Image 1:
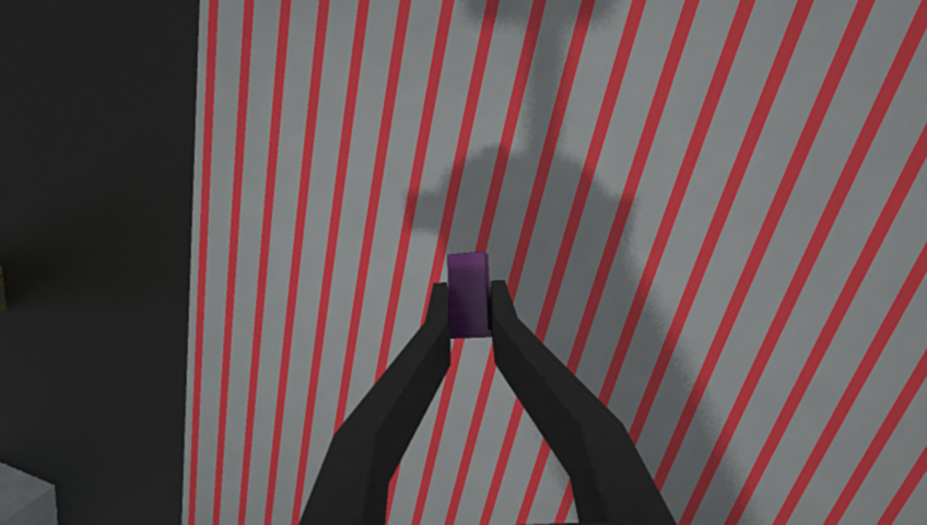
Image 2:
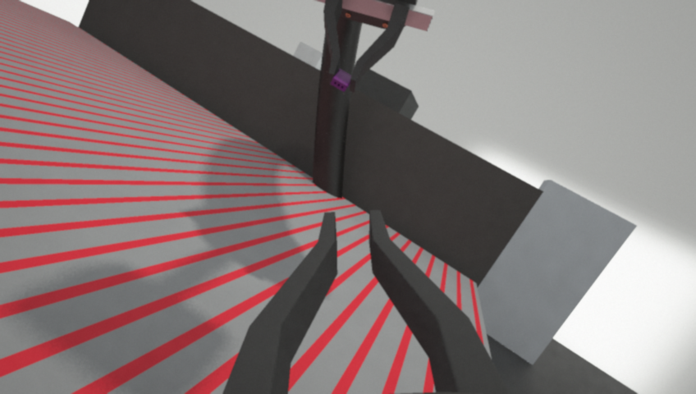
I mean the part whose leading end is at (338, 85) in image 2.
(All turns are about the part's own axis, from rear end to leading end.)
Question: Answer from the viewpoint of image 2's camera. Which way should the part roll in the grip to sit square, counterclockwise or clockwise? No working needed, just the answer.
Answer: Counterclockwise
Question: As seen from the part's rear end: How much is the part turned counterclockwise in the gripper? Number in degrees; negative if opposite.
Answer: 15
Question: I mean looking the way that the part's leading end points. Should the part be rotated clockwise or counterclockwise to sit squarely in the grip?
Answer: Clockwise
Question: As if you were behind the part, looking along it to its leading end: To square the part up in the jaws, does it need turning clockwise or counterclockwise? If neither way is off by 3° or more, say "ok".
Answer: Clockwise
